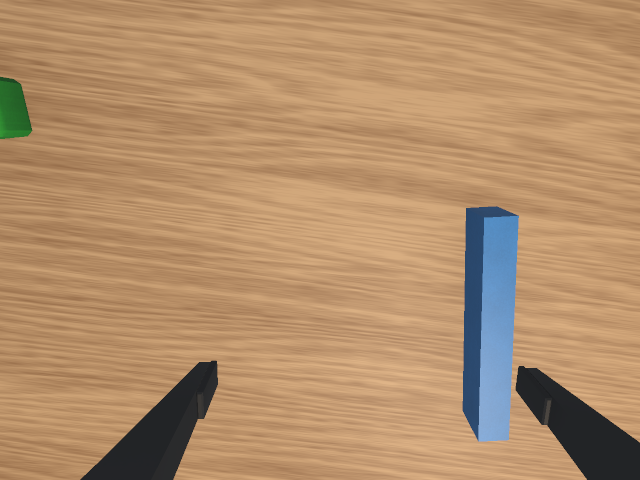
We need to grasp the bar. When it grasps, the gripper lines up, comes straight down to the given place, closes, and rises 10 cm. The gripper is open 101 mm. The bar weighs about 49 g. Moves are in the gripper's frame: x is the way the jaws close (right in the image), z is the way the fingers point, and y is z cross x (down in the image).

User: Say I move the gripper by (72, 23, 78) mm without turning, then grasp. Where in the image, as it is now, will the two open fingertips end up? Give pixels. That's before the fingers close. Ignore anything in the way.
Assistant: (391, 336) and (585, 339)

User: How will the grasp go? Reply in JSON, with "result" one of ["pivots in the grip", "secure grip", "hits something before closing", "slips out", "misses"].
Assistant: {"result": "secure grip"}

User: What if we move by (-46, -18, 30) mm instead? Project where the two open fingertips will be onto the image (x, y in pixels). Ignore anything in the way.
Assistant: (115, 288) and (372, 293)

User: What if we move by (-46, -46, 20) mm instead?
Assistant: (95, 224) and (379, 229)

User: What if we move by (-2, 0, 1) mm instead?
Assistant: (213, 370) and (510, 376)

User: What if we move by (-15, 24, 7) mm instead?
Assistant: (183, 420) and (458, 424)

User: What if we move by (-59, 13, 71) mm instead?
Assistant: (130, 320) and (334, 323)

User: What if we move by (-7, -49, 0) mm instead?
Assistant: (188, 229) and (511, 235)

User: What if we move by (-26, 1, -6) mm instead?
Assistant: (134, 382) and (444, 388)

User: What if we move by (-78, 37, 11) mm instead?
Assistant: (22, 442) and (288, 447)
